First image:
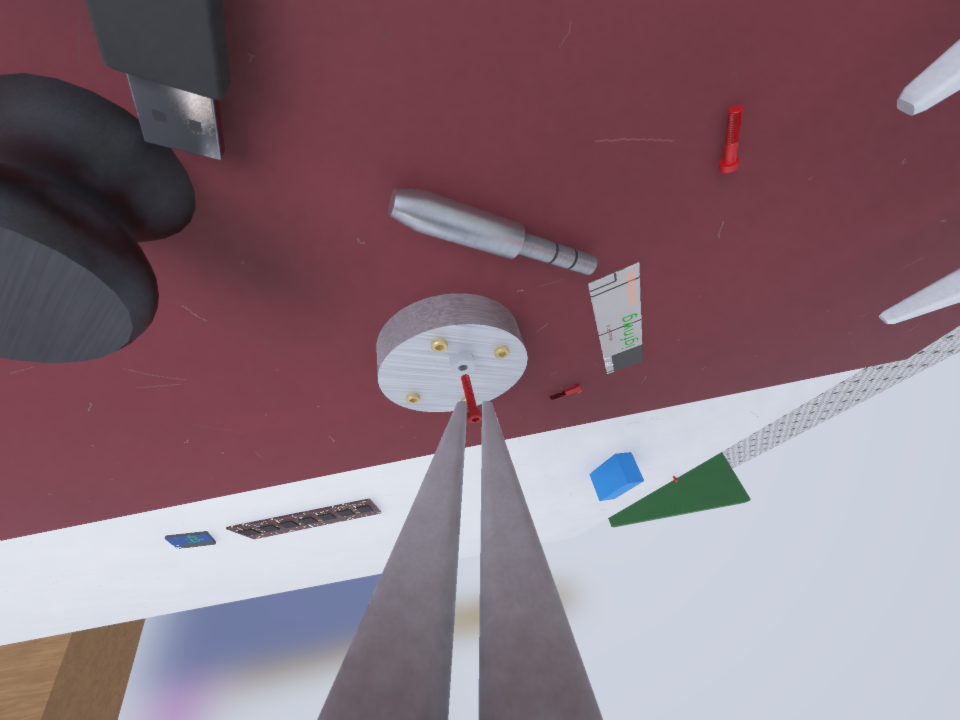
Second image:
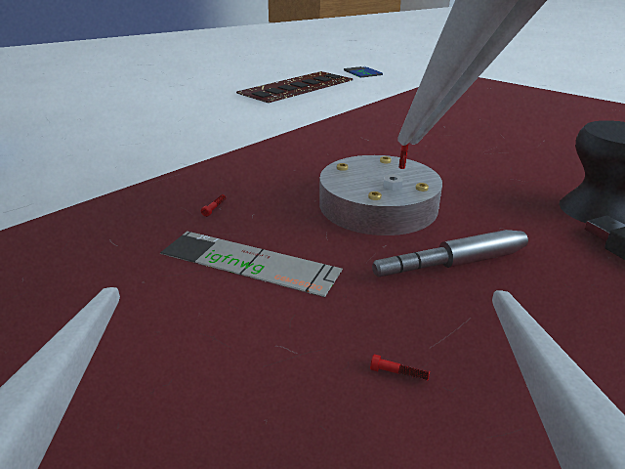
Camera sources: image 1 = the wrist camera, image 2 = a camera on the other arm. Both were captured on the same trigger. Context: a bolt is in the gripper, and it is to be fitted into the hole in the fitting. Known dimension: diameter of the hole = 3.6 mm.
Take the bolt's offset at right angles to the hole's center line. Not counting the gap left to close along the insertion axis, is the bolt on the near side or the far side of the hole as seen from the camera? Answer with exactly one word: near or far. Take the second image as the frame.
near
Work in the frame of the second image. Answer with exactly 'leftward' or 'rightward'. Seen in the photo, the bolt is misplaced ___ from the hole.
rightward
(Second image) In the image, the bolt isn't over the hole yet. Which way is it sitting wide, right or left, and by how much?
Right, 3.3 mm
